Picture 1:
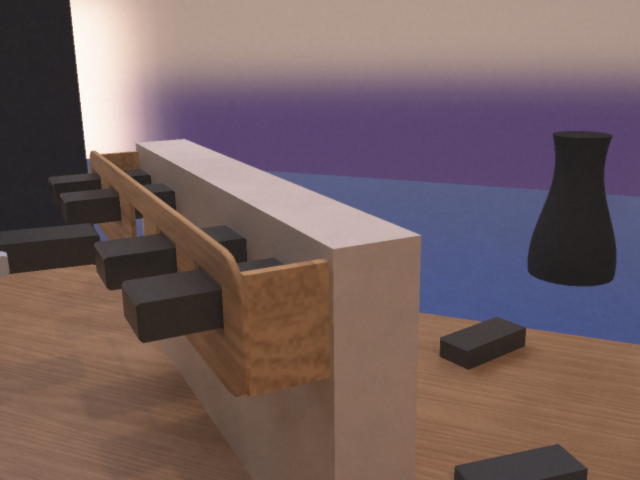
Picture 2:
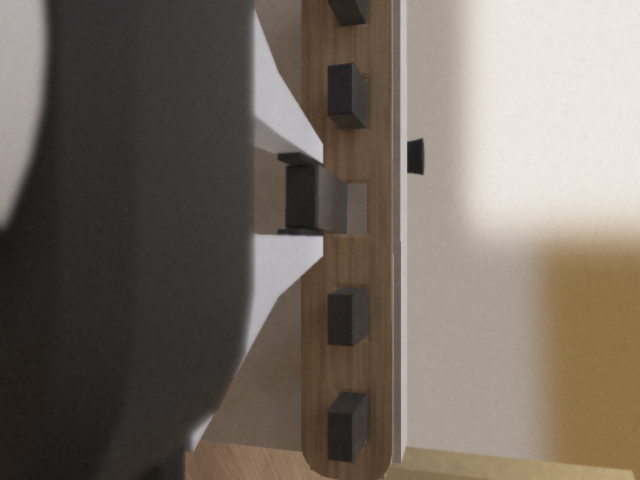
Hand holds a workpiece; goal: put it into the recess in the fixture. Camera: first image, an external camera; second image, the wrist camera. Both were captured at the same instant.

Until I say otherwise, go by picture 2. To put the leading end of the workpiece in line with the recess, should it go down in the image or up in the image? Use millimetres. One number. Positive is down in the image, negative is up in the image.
-1
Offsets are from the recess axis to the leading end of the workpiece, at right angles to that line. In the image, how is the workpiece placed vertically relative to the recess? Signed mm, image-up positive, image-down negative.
-1 mm
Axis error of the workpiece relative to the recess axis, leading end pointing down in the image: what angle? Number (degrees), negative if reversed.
1
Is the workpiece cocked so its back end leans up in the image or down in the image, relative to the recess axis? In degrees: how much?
1 degree up
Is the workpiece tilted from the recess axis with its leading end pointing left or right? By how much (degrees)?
1 degree left
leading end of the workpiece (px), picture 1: [97, 242]
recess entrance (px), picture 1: [137, 226]
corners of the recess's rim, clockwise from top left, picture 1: [130, 205], [142, 216], [144, 248], [132, 235]
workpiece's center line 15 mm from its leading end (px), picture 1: [53, 247]
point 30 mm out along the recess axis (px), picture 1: [51, 237]
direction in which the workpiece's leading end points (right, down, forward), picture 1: [0.90, -0.11, 0.41]
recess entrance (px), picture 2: [352, 208]
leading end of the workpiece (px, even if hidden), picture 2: [334, 209]
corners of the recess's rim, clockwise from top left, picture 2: [338, 183], [366, 182], [366, 233], [338, 233]
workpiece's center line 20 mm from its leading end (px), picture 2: [321, 204]
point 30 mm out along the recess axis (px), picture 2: [334, 202]
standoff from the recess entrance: 15 mm
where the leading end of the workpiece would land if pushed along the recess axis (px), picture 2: [343, 211]
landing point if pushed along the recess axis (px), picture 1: [138, 237]
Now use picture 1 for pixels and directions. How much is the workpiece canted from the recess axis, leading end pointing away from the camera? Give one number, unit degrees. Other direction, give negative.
-1
